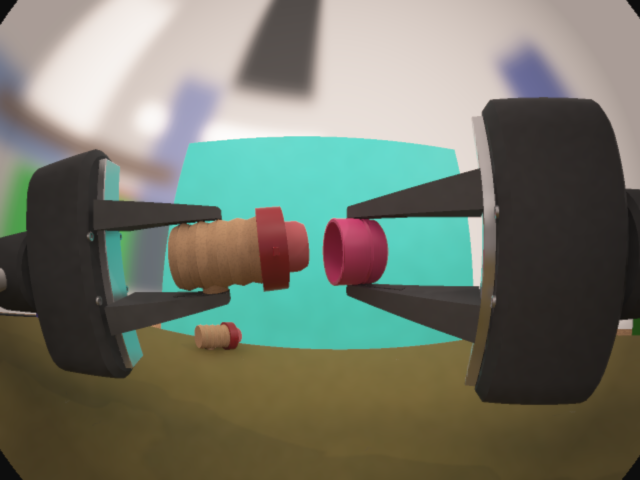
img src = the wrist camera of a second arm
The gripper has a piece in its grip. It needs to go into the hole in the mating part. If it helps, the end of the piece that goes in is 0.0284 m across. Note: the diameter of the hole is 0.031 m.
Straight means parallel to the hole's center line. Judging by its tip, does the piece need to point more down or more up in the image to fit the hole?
down

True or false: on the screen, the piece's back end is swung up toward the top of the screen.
False

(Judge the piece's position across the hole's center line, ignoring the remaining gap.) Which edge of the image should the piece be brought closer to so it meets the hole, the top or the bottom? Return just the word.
bottom

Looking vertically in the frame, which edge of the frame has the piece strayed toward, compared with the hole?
The top edge

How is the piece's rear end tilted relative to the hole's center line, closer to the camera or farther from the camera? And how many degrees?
farther, 0.3°

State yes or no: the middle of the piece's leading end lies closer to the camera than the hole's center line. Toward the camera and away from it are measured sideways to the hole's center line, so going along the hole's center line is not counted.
no

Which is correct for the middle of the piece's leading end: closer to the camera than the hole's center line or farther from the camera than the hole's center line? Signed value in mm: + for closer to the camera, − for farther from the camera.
-15.6

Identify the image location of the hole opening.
x=331, y=252

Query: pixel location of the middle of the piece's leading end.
x=304, y=245

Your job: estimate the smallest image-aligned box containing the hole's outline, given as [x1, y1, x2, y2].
[323, 221, 342, 282]

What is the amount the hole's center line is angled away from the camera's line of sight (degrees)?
71.5°

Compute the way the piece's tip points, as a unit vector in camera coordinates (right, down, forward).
[0.96, -0.09, 0.28]

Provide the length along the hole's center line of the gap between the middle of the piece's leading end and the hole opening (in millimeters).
11.1 mm

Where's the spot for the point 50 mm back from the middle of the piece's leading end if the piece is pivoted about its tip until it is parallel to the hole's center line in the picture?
x=214, y=245

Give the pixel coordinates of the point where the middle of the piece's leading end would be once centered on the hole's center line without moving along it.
x=310, y=252

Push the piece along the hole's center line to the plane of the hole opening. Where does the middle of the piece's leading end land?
x=323, y=245
